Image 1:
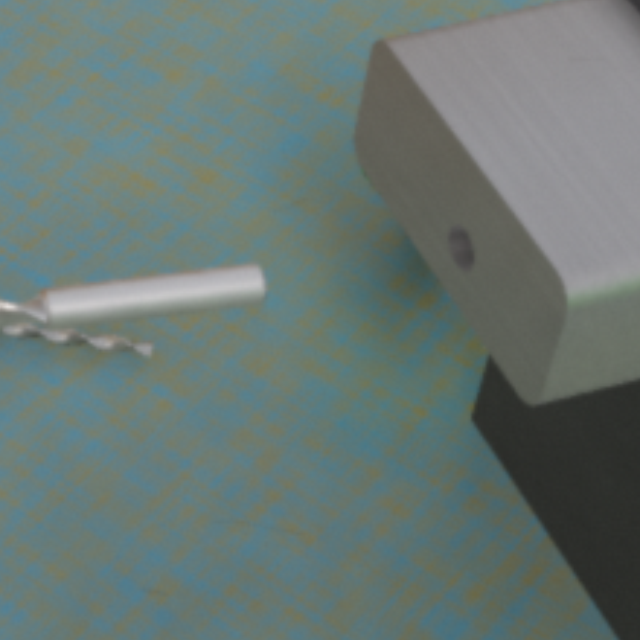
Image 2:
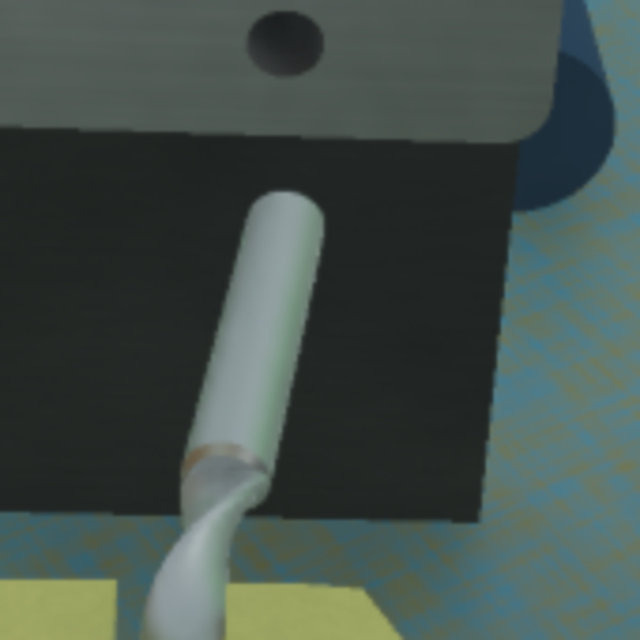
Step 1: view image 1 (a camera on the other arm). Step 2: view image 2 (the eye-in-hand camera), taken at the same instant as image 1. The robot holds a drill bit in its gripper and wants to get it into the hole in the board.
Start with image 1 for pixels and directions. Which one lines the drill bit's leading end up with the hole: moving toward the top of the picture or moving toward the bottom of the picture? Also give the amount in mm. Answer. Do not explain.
down, 1.6 mm

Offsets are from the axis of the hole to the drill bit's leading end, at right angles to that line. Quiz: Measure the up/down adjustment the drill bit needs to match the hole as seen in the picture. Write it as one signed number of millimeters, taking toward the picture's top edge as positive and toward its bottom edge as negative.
-1.6 mm

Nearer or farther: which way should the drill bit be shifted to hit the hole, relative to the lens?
Farther

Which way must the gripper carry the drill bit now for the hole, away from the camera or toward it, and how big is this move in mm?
Away from the camera, 2.2 mm.

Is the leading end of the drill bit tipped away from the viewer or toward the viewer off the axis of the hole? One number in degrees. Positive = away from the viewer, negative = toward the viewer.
-4

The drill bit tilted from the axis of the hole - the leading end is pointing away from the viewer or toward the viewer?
toward

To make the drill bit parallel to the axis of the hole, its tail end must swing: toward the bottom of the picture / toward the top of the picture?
down

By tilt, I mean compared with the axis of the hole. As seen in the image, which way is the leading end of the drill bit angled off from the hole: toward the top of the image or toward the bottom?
bottom
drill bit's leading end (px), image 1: (261, 283)
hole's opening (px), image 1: (461, 248)
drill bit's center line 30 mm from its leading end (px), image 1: (44, 310)
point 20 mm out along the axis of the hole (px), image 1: (328, 279)
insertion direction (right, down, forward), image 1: [0.96, -0.21, 0.17]
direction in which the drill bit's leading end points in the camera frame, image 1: [0.99, -0.12, 0.08]
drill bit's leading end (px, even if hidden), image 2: (287, 220)
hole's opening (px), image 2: (285, 44)
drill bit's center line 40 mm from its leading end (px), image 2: (200, 585)
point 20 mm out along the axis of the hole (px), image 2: (284, 173)
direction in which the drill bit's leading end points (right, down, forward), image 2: [0.08, -0.48, 0.87]
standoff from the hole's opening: 30.4 mm
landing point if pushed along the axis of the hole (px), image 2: (288, 16)
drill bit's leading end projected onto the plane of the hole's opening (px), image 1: (465, 234)

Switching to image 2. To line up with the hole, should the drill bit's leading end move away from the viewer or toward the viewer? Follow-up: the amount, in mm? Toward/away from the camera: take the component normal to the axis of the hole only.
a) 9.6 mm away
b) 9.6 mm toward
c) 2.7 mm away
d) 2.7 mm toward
c

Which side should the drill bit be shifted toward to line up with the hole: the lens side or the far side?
the far side
